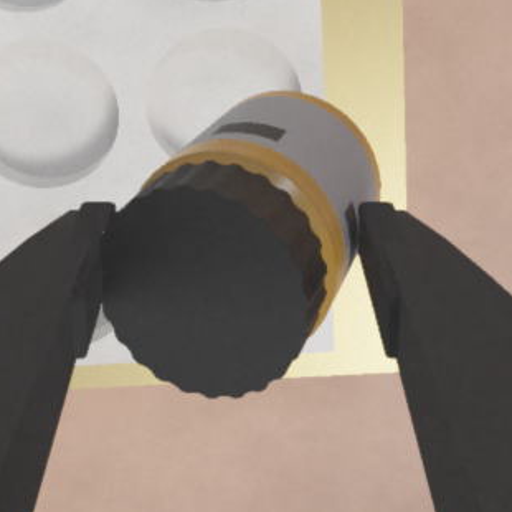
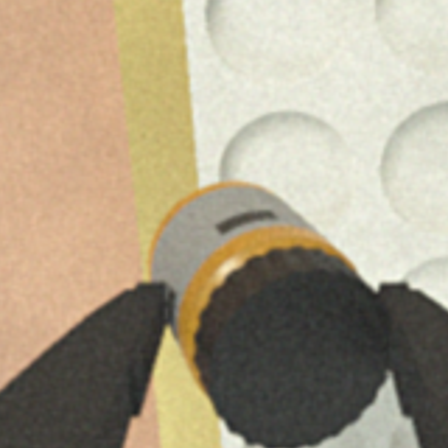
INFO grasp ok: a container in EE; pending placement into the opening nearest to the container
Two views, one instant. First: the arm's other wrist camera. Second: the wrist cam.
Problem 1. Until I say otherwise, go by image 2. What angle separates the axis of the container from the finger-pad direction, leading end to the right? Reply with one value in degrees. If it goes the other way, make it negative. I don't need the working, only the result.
-20
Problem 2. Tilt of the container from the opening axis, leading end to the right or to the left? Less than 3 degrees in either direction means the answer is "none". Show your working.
Leading end at (225, 254)
50 mm back along its center line: (294, 347)
If it were straight, that would be at (208, 352)
The difference has a component of 85.3 px to the right
At about 5.02 px/mm, that's 85.3 / 5.02 = 17.0 mm
Its rear end leans asin(17.0 / 50) = 20° that way, so its leading end points to the left
=> Left
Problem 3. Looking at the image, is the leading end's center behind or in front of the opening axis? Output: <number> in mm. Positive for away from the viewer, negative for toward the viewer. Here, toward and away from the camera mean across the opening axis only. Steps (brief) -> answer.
Image 2: leading end at (225, 254), opening at (287, 178)
Image 1: leading end at (292, 175), opening at (224, 104)
Let g be the gap along the axis, d the offset away from image 2's camera, and s the offset to the right in image 2
s ≈ -16.6 mm
In image 2 it looks 19.1 mm out along the axis: 0.29 g + 0.95 d + 0.1 s = 19.1
In image 1 it looks 15.0 mm out along the axis: 0.31 g - 0.95 d = 15.0
Solving: g = 59.6 mm, d = 3.7 mm
=> 3.7
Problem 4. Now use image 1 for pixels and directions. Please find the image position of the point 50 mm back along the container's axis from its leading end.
(210, 278)
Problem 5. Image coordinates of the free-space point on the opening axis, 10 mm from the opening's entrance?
(223, 115)
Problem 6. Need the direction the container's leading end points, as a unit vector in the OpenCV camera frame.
[0.34, -0.21, 0.92]
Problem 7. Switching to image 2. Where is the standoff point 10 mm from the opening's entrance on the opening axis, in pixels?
(287, 187)
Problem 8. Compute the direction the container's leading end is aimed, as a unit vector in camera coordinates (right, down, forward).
[-0.34, -0.23, 0.91]
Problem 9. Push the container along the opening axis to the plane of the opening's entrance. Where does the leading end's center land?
(236, 186)
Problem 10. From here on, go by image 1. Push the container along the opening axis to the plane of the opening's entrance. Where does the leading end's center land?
(281, 95)
